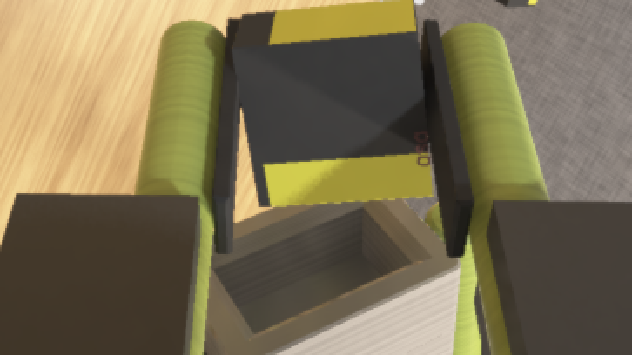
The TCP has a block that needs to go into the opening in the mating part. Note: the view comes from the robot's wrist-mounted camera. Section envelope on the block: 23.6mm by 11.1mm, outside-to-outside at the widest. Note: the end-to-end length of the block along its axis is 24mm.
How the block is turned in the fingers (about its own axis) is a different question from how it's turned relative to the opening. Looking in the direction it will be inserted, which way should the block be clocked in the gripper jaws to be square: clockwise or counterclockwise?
Counterclockwise

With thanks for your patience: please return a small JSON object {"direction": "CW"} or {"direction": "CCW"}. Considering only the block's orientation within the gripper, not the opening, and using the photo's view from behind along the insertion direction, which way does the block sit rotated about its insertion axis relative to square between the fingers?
{"direction": "CW"}

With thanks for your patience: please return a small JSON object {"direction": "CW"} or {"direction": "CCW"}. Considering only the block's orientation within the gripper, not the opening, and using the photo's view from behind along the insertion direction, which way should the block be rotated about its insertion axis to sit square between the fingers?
{"direction": "CCW"}

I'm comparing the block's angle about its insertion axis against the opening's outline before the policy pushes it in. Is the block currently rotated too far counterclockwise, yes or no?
No.

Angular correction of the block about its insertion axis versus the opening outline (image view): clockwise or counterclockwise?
counterclockwise

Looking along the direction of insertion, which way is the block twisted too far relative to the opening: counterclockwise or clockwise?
clockwise

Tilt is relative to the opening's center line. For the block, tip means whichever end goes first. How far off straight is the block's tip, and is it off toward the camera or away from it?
9°, toward the camera

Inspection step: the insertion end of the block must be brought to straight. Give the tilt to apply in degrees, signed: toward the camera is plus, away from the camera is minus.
-9°

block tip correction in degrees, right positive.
-6

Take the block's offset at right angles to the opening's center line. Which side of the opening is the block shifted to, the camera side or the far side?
The far side, 3.5 mm.

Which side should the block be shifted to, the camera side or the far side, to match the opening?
The camera side, 3.5 mm.

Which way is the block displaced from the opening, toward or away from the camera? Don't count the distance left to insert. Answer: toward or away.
away

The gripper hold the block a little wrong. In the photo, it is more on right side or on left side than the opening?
Right side

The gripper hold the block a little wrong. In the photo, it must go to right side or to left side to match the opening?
Left side

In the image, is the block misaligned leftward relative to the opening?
No
